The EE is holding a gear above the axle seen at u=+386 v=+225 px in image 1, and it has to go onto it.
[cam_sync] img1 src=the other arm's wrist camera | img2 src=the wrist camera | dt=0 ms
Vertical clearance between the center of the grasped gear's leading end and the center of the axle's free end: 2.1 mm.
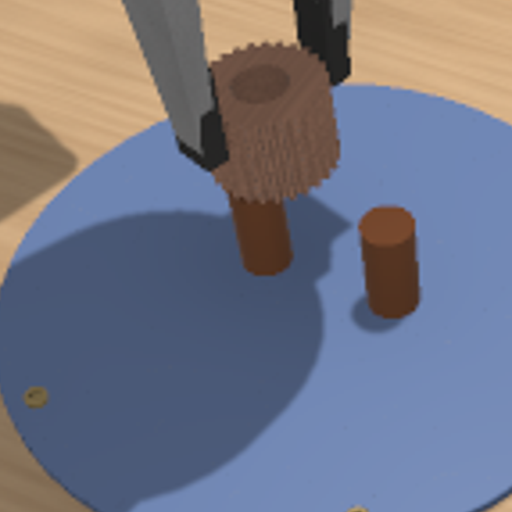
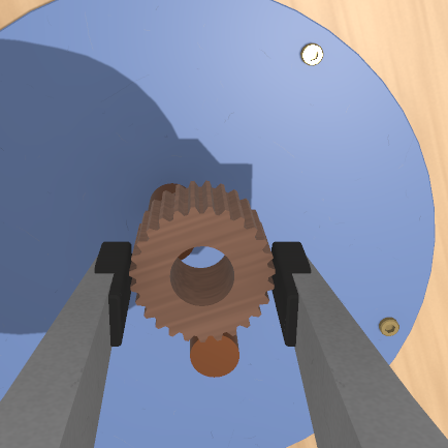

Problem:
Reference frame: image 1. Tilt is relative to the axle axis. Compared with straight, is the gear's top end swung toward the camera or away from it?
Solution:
The top end is swung away from the camera.
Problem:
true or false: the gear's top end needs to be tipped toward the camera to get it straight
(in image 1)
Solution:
true
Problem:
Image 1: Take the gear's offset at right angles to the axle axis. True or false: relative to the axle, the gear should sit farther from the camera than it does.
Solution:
False
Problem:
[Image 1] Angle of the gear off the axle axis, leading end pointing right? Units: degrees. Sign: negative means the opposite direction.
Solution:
+2
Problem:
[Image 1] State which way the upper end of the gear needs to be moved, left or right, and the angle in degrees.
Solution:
Right, 2 degrees
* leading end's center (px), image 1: [275, 159]
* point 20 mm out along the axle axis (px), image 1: [380, 156]
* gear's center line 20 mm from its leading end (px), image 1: [260, 86]
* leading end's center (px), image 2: [200, 241]
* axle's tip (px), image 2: [214, 356]
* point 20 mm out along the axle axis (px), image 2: [217, 405]
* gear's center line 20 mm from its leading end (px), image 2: [202, 275]
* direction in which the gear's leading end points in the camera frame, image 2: [0.00, -0.25, 0.97]
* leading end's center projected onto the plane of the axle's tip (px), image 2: [200, 238]
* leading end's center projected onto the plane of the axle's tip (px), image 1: [276, 166]
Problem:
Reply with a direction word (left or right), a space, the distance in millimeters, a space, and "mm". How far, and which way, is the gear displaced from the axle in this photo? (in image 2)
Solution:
left 2.1 mm
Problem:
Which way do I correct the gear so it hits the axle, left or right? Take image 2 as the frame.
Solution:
right
